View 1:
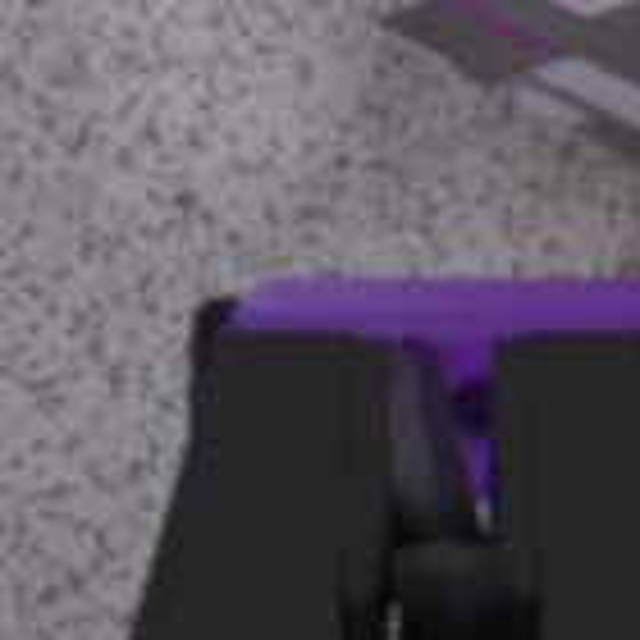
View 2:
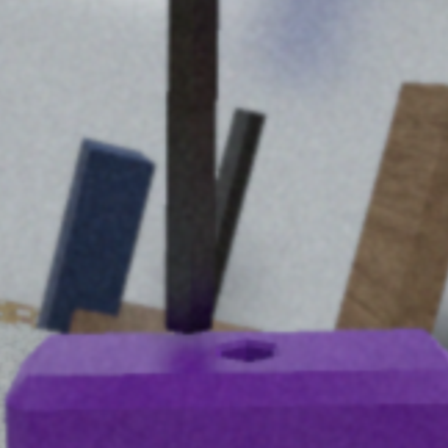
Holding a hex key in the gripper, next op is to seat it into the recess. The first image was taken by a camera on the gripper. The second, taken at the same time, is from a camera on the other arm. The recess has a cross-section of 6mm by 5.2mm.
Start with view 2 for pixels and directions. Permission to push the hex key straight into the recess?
Not yet. Twist the hex key 2° clockwise, as seen from its tail end. Move the hex key 6.0 mm to the right and 4.0 mm toward the viewer. Then guide it straight in.
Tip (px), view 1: (410, 364)
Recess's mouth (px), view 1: (476, 409)
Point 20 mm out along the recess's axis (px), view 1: (487, 455)
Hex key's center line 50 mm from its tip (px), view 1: (431, 510)
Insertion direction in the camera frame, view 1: [-0.02, 0.02, 1.00]
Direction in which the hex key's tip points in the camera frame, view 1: [-0.04, 0.00, 1.00]
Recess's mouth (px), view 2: (247, 350)
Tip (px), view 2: (188, 327)
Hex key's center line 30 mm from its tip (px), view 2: (192, 31)
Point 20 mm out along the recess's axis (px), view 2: (247, 150)
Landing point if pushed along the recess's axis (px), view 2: (188, 338)
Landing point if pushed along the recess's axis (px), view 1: (410, 362)
